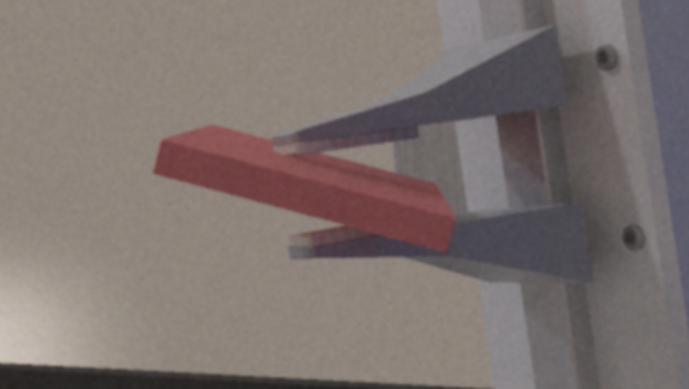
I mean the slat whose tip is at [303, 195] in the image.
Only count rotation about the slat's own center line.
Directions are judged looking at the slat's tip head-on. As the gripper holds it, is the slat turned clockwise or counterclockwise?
Clockwise
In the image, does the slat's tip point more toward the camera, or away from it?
Toward
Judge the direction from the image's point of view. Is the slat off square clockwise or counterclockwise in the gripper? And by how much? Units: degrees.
Clockwise, 23°
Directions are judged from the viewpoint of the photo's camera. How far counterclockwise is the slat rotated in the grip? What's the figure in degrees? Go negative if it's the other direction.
-23
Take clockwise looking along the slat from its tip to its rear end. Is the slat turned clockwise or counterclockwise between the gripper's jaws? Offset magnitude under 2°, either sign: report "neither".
Clockwise
